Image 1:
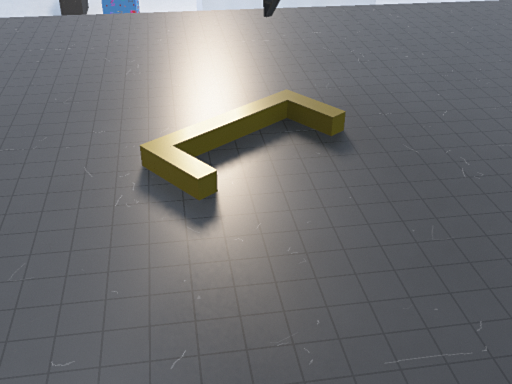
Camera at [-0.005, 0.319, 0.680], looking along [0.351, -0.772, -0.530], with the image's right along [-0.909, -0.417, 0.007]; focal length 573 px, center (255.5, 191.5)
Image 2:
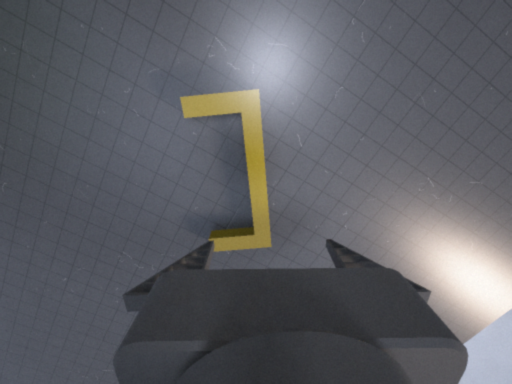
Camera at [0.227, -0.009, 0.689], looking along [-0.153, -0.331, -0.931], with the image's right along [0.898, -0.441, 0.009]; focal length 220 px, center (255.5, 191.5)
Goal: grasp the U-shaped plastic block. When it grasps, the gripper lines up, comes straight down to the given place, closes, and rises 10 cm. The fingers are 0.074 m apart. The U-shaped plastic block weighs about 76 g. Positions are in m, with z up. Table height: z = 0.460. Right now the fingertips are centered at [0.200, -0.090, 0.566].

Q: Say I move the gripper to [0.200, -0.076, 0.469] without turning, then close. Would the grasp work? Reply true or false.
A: true

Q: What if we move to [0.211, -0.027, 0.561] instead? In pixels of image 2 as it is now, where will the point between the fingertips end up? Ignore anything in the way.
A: [241, 148]

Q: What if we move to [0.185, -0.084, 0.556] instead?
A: [246, 236]

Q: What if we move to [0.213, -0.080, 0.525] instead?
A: [276, 198]

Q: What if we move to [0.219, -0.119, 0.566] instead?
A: [313, 264]
